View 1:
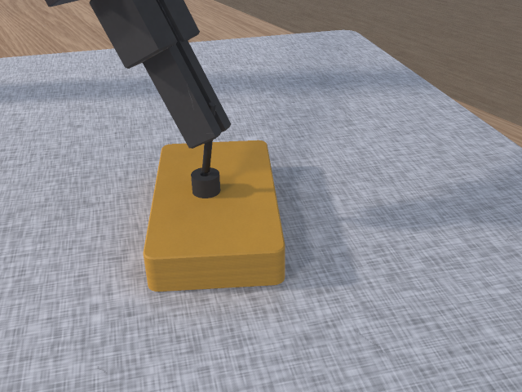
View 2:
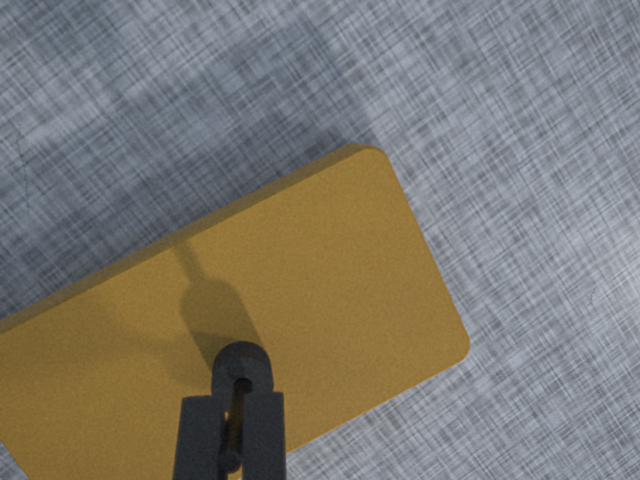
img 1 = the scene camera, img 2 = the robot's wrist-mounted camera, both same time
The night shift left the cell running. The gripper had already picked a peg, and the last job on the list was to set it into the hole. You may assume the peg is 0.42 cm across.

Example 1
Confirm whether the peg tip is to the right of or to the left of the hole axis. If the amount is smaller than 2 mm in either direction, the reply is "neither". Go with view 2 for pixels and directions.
neither
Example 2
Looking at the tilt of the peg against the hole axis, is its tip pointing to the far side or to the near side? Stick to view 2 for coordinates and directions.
far side
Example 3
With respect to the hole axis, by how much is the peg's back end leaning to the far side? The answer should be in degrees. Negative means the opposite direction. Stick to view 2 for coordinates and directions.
-7.2
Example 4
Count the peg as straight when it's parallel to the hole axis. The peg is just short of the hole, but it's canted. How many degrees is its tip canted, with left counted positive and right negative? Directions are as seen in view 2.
-4.0°
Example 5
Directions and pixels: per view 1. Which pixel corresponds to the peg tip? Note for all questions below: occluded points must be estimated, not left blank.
(205, 171)
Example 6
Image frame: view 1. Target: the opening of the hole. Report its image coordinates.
(205, 173)
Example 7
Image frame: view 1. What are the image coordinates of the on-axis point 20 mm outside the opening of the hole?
(202, 139)
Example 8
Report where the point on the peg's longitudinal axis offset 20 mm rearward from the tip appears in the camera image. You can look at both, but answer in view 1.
(208, 137)
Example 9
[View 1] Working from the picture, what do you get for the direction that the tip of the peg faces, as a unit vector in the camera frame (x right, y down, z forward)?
[-0.13, 0.86, 0.50]
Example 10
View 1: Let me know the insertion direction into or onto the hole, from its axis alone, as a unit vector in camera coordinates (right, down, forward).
[0.02, 0.86, 0.51]
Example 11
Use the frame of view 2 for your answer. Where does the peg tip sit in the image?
(243, 387)
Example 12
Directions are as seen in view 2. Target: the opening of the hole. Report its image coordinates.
(242, 386)
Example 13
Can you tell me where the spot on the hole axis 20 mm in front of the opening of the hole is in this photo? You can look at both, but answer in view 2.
(243, 430)
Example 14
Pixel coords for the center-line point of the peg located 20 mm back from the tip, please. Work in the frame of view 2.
(237, 421)
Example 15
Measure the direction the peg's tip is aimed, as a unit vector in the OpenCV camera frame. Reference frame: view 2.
[-0.07, -0.08, 0.99]
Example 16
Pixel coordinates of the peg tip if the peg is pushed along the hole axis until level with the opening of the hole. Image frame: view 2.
(242, 385)
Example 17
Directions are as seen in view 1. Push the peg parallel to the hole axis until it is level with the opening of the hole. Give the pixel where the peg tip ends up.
(205, 174)
